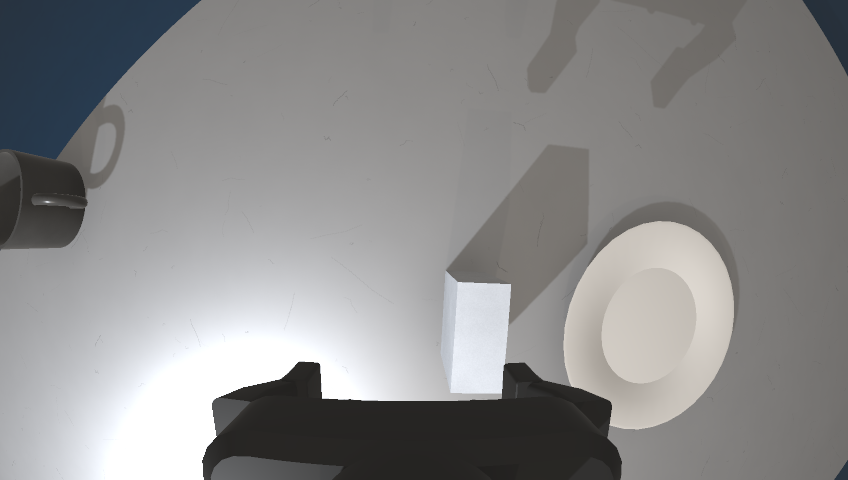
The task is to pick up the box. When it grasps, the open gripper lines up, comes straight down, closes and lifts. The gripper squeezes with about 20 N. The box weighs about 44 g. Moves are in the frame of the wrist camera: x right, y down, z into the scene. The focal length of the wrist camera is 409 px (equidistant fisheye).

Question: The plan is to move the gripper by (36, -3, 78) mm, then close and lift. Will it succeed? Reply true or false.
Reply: true

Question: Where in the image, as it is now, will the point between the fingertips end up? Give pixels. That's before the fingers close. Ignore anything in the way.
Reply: (476, 336)
